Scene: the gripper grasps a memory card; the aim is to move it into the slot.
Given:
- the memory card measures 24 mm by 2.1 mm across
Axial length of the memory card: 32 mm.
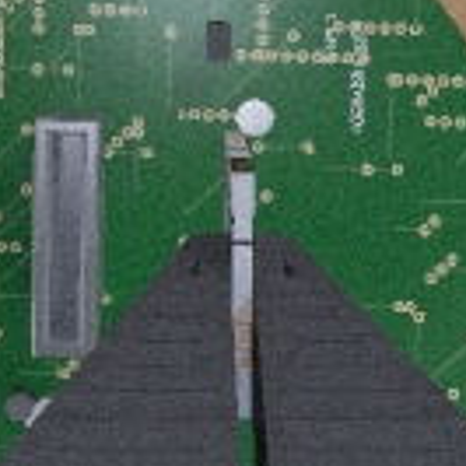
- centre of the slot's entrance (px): x=64, y=240
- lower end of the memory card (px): x=233, y=233
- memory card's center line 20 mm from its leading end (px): x=238, y=270
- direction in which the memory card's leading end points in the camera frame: [0.00, -0.16, 0.99]
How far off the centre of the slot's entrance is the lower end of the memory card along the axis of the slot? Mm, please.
Unclear when looking along the axis: roughly 0 to 17 mm. A side view would help.
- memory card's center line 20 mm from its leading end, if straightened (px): x=238, y=270
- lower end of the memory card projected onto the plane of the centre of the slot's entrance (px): x=231, y=223
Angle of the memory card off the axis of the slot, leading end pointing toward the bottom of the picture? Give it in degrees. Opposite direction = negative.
0
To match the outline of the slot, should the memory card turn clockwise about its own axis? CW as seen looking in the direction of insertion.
yes
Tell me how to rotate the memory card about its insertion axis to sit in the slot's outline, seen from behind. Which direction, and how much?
Clockwise, 2 degrees
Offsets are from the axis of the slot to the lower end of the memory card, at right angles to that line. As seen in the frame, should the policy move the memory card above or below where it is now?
Below
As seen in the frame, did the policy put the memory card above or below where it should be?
Above
